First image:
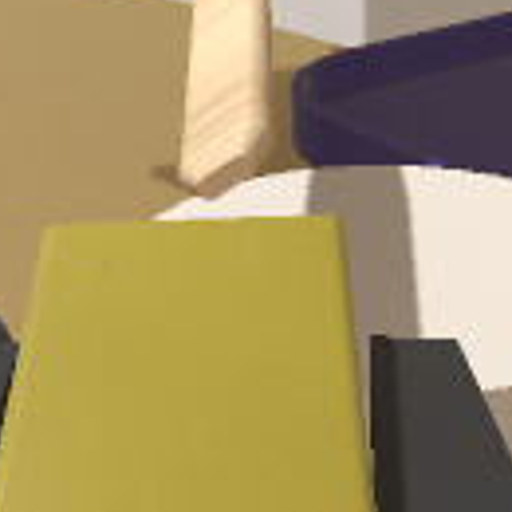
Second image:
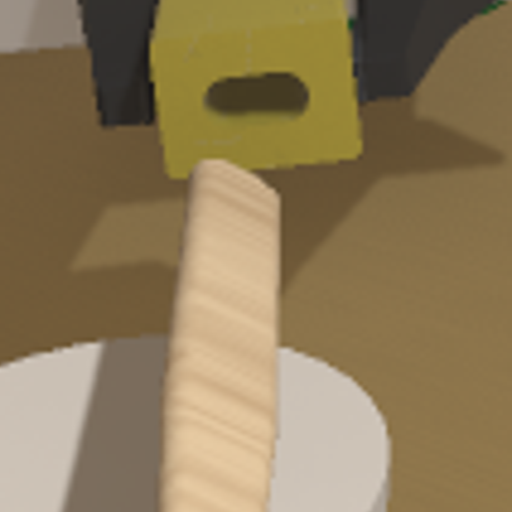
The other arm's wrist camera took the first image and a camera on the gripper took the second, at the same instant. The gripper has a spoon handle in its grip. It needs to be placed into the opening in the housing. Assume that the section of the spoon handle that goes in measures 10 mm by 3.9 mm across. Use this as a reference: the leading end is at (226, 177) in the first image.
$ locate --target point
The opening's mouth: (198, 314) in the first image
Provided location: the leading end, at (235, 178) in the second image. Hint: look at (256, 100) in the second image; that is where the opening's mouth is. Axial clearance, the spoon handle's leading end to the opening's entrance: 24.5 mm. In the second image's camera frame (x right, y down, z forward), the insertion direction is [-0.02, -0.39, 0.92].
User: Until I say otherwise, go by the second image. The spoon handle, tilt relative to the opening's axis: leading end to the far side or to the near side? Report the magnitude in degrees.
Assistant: near side, 1°
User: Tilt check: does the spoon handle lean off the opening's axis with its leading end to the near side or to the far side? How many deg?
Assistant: near side, 1°
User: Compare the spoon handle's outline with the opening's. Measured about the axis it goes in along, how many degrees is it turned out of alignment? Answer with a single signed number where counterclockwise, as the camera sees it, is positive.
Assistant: -35 degrees
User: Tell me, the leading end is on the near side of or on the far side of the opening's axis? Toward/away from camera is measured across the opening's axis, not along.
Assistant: far side
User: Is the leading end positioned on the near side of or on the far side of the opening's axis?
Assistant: far side
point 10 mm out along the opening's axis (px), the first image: (200, 249)
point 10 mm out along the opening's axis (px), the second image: (255, 126)
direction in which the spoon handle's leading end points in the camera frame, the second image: [-0.01, -0.40, 0.92]
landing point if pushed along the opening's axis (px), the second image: (240, 109)
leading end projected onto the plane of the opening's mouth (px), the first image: (223, 323)
